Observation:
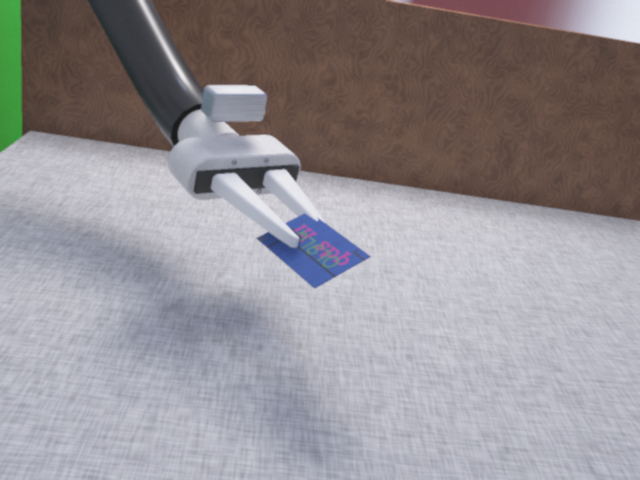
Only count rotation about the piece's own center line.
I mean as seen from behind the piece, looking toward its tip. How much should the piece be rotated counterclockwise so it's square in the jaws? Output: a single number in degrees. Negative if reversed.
21

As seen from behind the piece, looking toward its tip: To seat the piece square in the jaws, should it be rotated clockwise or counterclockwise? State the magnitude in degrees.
Counterclockwise, 21°
